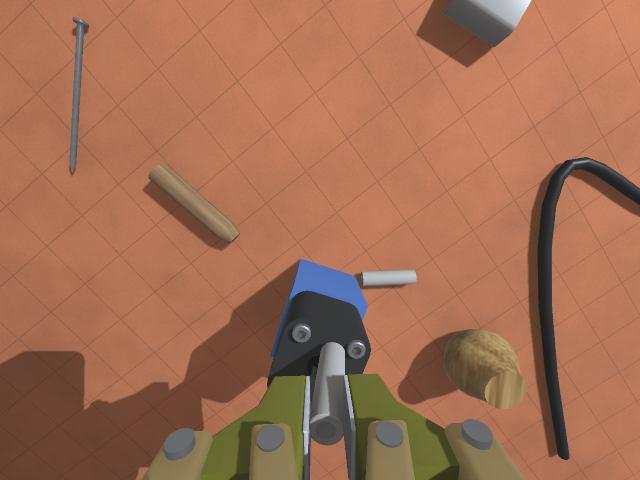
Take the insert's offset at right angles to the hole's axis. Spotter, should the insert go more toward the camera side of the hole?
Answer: No

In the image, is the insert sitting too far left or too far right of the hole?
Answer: Right

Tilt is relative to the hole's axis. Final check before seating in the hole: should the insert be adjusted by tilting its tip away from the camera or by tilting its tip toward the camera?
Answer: It should be adjusted by tilting its tip 2° toward the camera.

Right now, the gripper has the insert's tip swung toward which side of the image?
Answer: Right

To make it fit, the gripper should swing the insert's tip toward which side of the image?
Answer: Left
